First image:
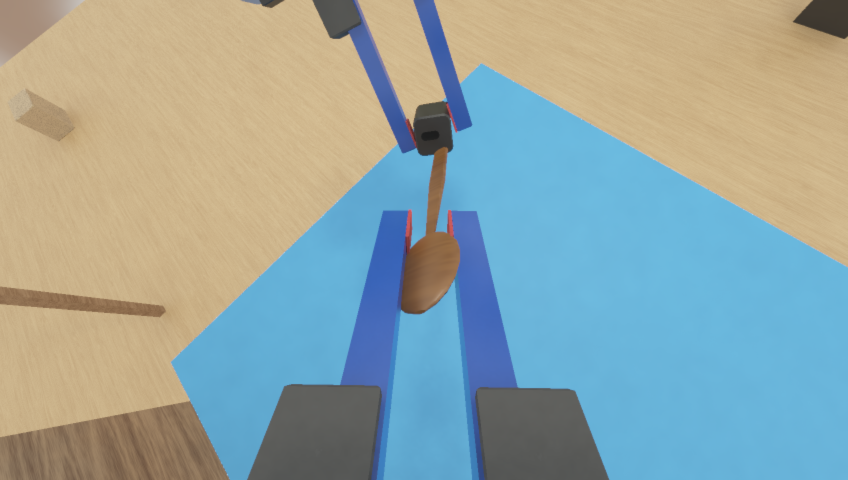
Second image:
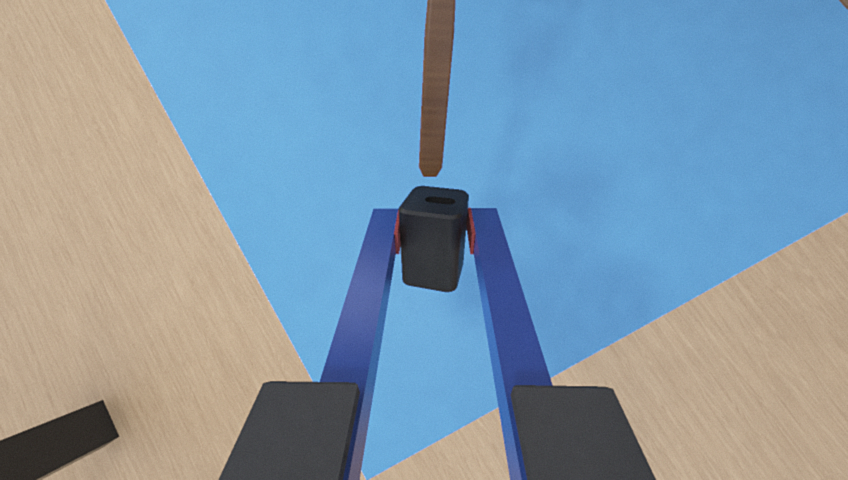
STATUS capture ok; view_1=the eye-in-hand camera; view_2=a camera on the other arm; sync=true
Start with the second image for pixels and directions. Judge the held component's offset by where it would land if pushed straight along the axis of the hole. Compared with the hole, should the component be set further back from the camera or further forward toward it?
Further forward
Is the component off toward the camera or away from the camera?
away from the camera
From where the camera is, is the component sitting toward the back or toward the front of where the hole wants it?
back
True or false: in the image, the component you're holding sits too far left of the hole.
True
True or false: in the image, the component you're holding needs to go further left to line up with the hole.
False
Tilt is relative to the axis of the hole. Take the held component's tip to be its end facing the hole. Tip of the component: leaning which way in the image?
Left
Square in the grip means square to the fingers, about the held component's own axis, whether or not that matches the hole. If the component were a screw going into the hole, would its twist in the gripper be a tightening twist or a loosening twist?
It would be a loosening twist of 30.8 degrees.
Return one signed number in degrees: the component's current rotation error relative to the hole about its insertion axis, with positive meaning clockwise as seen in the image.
-22.1
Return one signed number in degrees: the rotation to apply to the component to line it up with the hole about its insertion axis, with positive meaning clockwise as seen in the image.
22.1
